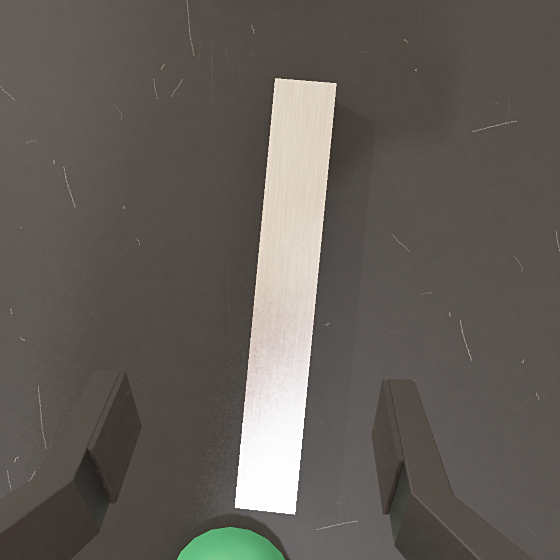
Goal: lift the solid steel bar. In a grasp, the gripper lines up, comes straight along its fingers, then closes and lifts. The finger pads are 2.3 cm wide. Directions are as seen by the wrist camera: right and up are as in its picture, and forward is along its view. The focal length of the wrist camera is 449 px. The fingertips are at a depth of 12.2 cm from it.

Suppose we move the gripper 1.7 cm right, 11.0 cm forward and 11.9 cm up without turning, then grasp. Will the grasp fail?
Yes.

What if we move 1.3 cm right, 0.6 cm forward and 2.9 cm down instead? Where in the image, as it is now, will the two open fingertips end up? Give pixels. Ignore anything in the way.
(186, 494) and (418, 503)

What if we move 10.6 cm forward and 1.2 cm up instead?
(201, 321) and (331, 325)

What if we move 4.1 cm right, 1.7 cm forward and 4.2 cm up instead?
(283, 250) and (497, 255)

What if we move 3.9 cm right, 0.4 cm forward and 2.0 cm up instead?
(275, 325) and (511, 332)

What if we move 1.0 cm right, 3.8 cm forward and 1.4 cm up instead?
(196, 334) and (381, 339)

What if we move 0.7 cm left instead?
(107, 400) and (348, 408)

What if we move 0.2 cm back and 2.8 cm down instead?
(133, 505) and (377, 515)

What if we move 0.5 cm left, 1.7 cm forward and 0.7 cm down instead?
(136, 409) and (348, 416)
